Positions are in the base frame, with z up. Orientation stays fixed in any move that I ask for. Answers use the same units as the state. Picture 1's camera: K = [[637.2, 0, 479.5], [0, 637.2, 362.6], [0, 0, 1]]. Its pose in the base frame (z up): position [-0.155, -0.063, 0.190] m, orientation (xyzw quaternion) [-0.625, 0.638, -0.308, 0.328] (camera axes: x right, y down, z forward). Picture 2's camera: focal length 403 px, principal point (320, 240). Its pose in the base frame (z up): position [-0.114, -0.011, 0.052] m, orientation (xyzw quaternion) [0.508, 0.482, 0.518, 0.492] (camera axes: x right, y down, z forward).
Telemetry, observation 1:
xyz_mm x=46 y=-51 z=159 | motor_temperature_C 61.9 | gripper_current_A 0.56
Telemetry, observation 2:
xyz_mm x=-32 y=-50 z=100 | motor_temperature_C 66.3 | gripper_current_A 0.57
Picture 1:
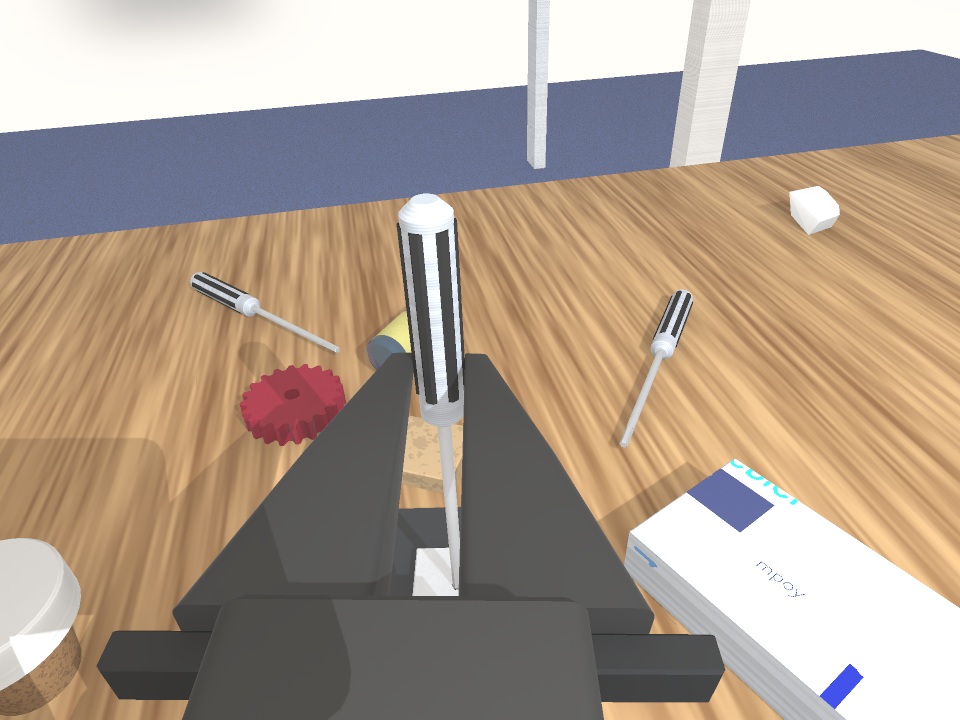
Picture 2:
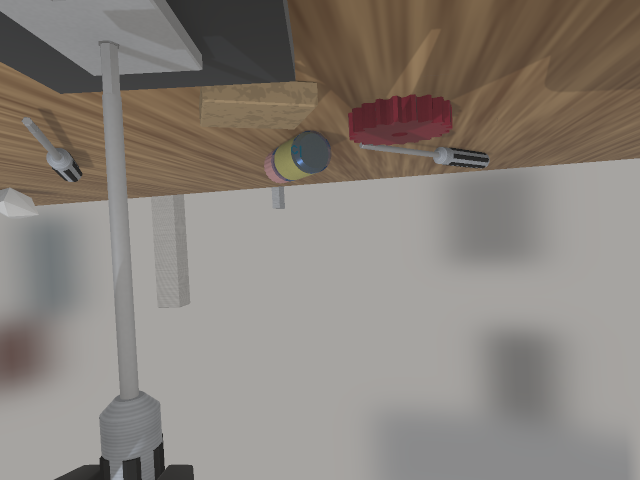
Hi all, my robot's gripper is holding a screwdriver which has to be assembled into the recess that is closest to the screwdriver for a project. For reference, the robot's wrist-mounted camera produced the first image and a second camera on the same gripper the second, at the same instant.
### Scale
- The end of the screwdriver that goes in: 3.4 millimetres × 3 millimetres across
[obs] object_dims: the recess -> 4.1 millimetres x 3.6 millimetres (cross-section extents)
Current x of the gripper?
-32
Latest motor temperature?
66.3 C
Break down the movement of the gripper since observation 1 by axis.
x=-78 y=1 z=-59
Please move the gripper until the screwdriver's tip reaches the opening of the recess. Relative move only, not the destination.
x=0 y=0 z=0
